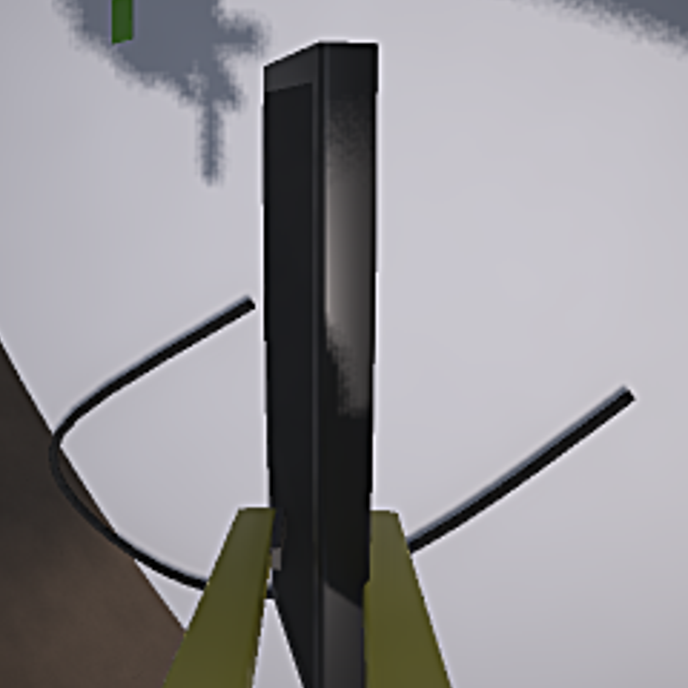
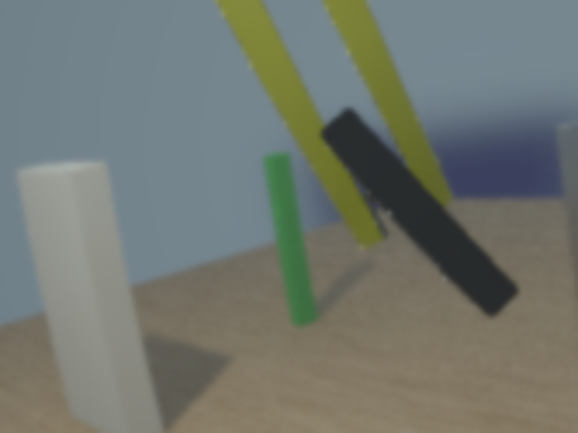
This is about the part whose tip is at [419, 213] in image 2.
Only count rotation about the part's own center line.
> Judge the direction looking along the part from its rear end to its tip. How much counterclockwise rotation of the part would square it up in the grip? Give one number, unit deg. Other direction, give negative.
15.0
